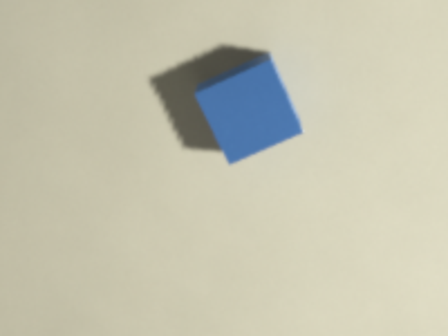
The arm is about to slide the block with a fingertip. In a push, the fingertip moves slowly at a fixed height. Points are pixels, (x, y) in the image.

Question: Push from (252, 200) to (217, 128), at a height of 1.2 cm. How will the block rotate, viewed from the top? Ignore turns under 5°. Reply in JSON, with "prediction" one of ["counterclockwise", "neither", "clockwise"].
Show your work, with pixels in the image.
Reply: In the image, it goes mostly up.
The center of mass is at (249, 108).
The push's line passes left of the center of mass.
Pushing up, left of the center of mass, turns it clockwise.
Answer: {"prediction": "clockwise"}
